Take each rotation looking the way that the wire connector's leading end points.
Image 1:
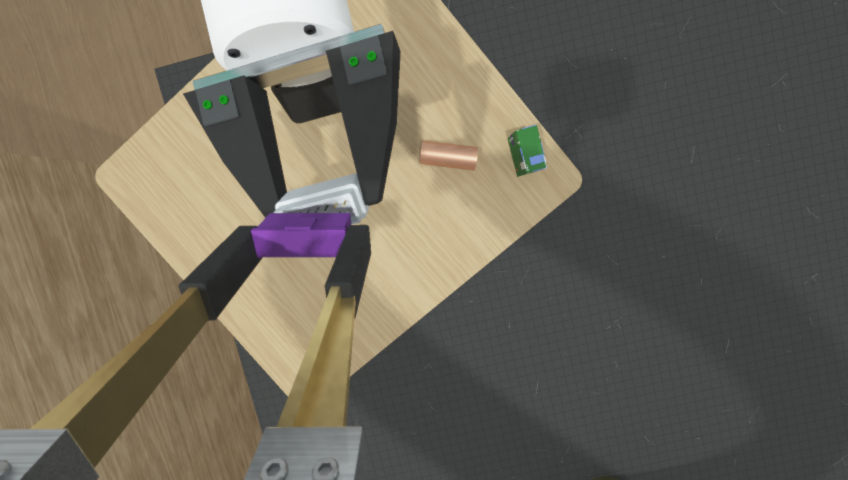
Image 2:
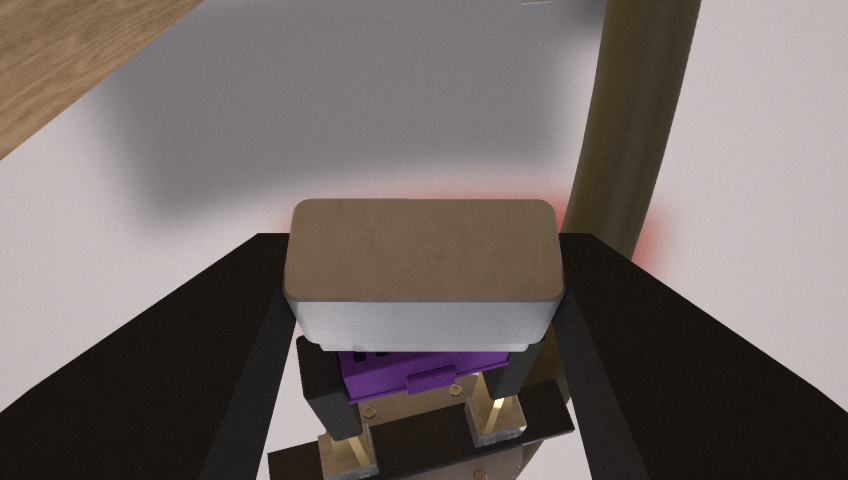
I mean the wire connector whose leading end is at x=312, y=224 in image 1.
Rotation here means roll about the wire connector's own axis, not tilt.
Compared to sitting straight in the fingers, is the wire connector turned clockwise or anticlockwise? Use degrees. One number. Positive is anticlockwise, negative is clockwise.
0
